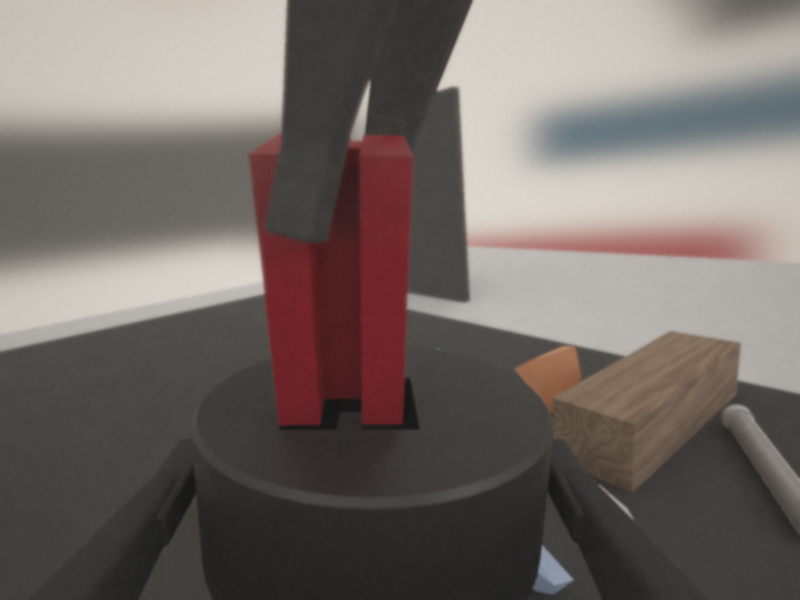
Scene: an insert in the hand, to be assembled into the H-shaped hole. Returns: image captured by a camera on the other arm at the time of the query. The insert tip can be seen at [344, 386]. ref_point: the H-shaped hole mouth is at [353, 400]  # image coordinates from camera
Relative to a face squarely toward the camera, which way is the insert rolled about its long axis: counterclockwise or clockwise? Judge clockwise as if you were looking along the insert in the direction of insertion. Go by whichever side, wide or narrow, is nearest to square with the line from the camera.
clockwise
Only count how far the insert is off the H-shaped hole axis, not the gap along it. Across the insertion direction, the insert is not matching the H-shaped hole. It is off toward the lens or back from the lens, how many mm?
Toward the lens, 1.0 mm.
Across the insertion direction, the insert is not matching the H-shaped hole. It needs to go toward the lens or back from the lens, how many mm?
Back from the lens, 1.0 mm.
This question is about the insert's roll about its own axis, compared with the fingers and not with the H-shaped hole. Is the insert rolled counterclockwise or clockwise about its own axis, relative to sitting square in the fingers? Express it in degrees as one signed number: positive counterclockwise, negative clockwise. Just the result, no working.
17
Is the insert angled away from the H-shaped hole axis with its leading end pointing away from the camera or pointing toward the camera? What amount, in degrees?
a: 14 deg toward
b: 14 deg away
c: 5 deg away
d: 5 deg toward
b
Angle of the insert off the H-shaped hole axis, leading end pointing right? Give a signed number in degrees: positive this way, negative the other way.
1
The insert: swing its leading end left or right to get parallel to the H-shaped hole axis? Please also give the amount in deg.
1 deg left
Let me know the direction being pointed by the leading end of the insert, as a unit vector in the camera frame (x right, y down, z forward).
[-0.02, 0.90, 0.44]
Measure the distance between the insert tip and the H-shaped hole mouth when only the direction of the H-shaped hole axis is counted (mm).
3.6
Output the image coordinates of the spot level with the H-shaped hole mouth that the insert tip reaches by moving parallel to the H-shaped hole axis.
[344, 402]
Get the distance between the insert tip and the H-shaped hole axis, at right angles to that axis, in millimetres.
2.1
